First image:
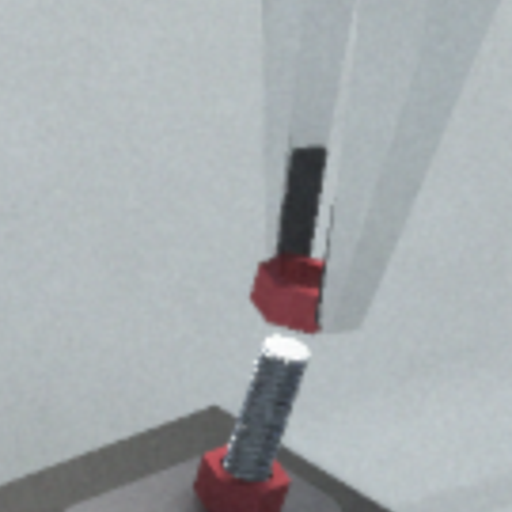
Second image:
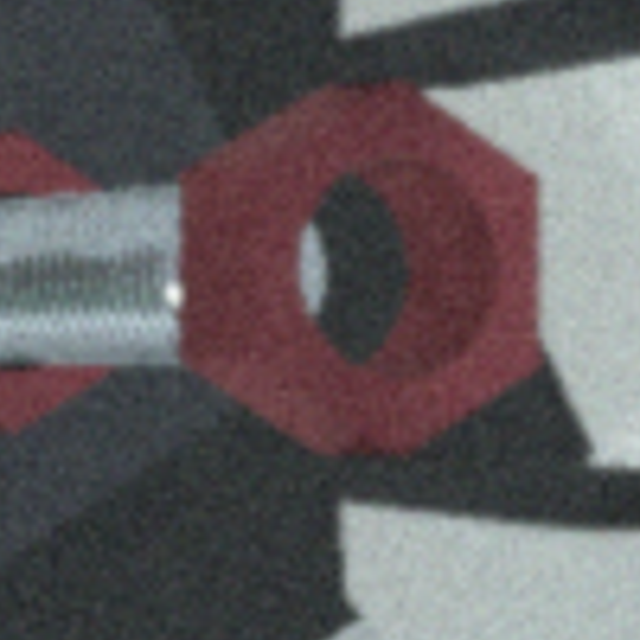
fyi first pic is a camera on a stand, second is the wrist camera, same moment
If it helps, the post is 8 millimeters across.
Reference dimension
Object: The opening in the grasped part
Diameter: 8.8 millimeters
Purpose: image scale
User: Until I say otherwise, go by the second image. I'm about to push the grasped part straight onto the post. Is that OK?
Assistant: No. Swing the grasped part's rear end 2.5° farther from the camera, pivoting on its leading end. Move the grasped part 1 mm farther from the camera. Then guide it straight on.
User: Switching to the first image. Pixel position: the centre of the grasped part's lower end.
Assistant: (294, 312)
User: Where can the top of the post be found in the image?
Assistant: (286, 347)
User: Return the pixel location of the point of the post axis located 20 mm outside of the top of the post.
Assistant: (323, 236)
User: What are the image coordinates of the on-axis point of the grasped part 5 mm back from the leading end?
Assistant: (302, 284)
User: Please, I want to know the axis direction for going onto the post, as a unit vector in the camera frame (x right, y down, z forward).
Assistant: [-0.17, 0.81, 0.56]
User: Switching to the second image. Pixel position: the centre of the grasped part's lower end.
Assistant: (315, 269)
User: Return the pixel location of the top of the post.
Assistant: (248, 273)
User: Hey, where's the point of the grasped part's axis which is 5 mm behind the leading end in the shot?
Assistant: (377, 267)
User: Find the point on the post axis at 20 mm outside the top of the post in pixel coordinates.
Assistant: (523, 263)
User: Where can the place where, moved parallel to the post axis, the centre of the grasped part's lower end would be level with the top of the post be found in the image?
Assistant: (235, 272)
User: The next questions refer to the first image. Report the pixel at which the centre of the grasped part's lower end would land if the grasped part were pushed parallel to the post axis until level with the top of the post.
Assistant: (282, 347)
